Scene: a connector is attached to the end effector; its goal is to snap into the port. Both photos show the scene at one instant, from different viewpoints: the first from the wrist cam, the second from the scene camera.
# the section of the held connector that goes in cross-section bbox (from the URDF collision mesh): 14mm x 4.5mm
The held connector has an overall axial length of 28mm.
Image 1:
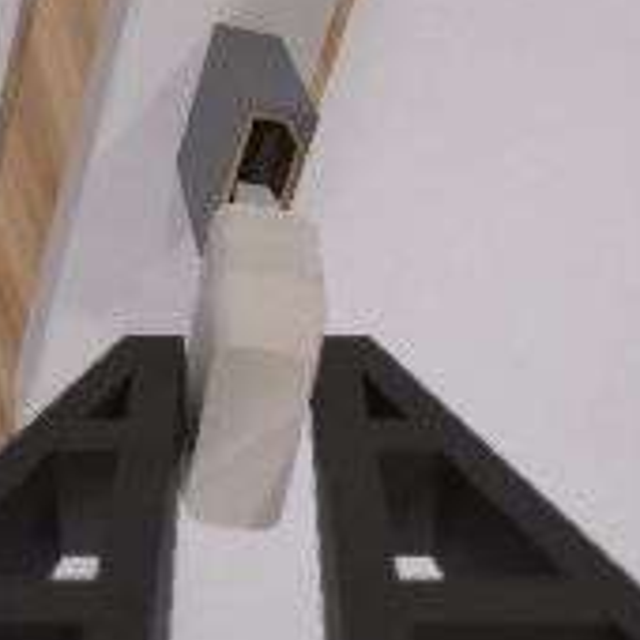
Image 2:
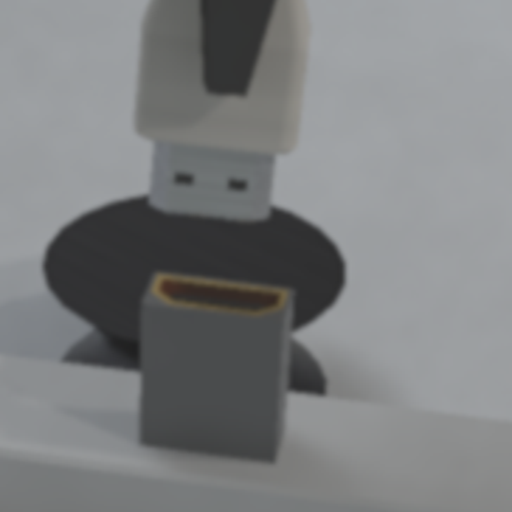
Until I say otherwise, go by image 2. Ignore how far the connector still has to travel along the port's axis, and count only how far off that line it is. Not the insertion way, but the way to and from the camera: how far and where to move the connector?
2.4 mm closer to the camera
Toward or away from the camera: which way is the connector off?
Away from the camera
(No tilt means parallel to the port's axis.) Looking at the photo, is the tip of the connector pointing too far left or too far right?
It's pointing too far left.
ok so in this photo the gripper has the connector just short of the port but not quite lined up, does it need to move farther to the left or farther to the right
farther to the right
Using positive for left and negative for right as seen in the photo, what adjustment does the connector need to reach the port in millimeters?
-1.5 mm
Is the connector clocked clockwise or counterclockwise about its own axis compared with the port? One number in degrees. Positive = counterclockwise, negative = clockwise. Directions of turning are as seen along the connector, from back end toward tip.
5
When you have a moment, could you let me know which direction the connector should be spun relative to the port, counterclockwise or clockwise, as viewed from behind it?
Clockwise
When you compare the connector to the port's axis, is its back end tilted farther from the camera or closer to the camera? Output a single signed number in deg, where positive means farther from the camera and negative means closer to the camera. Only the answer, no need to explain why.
10
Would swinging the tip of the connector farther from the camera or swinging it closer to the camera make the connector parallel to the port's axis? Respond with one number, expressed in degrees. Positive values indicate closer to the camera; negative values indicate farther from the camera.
-10
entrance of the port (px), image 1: [258, 188]
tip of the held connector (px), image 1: [247, 255]
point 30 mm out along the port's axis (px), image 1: [323, 375]
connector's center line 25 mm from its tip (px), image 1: [248, 415]
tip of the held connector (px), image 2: [208, 210]
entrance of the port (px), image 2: [218, 296]
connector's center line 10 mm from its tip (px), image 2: [216, 128]
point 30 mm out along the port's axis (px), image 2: [227, 62]
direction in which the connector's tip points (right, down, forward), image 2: [-0.10, 0.89, 0.44]
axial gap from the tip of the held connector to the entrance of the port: 0.0101 m
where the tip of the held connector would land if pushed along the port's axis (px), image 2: [206, 285]
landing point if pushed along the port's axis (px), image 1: [231, 201]
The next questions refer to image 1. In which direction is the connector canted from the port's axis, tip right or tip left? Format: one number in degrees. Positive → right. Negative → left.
8
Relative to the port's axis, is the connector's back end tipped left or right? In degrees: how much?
left, 8°
